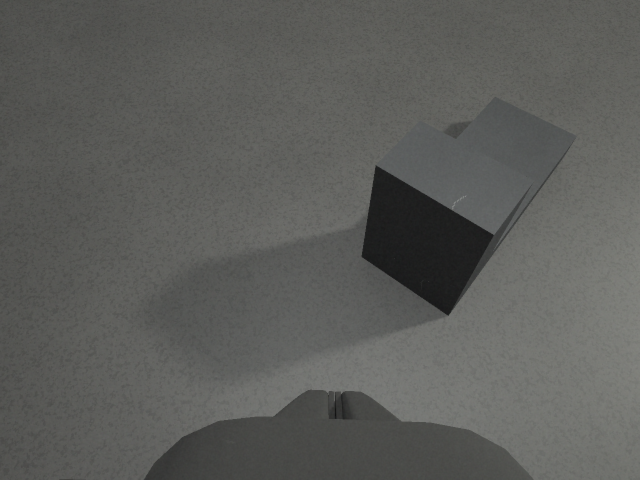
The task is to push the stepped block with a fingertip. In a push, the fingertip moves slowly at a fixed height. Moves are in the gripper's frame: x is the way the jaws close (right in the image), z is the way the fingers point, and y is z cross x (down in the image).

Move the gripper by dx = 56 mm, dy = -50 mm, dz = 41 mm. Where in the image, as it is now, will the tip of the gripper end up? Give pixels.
(486, 230)

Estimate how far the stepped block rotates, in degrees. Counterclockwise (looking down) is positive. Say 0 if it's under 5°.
14
